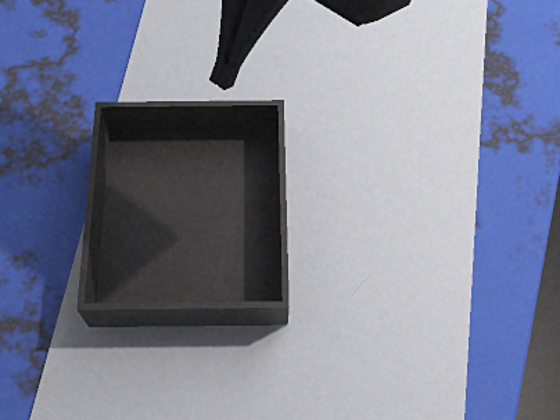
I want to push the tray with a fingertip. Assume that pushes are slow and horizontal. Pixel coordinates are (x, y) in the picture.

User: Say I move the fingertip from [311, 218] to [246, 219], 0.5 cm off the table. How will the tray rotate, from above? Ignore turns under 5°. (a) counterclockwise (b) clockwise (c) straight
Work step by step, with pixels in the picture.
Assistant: In the picture, it goes mostly left.
The center of mass is at [189, 214]. Projected to the push's height, it's at [190, 218].
The push's line passes through the center of mass.
Pushing left, through the center of mass, slides it with almost no turn.
Answer: c
